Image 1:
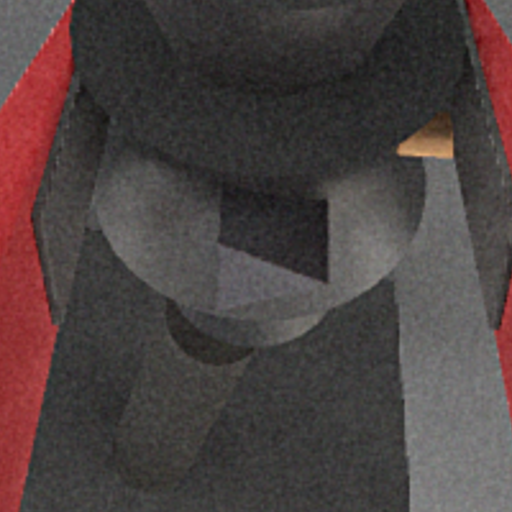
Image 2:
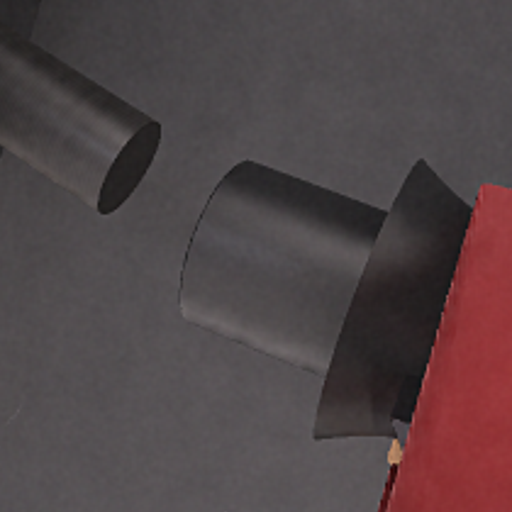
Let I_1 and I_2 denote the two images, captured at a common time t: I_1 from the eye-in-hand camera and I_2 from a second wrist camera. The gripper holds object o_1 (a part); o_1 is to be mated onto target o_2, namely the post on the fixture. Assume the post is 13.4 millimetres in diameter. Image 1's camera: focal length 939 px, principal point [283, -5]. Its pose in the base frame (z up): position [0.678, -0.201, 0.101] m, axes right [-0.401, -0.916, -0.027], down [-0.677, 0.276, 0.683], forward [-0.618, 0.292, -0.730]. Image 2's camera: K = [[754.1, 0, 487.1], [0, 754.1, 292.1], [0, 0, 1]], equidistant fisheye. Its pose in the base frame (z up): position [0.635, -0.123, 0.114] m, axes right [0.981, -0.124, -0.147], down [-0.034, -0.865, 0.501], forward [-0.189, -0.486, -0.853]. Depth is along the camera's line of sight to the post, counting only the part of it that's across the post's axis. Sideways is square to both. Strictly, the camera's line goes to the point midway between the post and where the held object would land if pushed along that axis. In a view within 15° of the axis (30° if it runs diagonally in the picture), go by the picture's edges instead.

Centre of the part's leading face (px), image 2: [219, 241]
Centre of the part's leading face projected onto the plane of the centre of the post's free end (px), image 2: [124, 179]
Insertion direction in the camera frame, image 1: [-0.27, 0.70, 0.66]
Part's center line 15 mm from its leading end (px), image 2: [330, 284]
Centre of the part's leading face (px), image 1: [254, 265]

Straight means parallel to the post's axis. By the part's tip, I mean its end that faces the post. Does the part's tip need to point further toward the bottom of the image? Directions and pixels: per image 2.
No

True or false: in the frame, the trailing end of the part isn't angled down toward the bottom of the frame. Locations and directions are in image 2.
True
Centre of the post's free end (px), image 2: [130, 168]
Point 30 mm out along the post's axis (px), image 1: [275, 188]
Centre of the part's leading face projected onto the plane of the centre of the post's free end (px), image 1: [226, 322]
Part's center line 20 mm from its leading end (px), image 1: [260, 165]
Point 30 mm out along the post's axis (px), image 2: [330, 295]

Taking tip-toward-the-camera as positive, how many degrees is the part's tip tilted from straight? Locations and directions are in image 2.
-7 degrees

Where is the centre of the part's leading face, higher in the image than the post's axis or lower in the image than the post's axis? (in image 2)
Lower

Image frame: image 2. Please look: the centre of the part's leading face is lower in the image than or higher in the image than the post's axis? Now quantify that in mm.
1.6 mm lower
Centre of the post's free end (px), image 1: [215, 316]
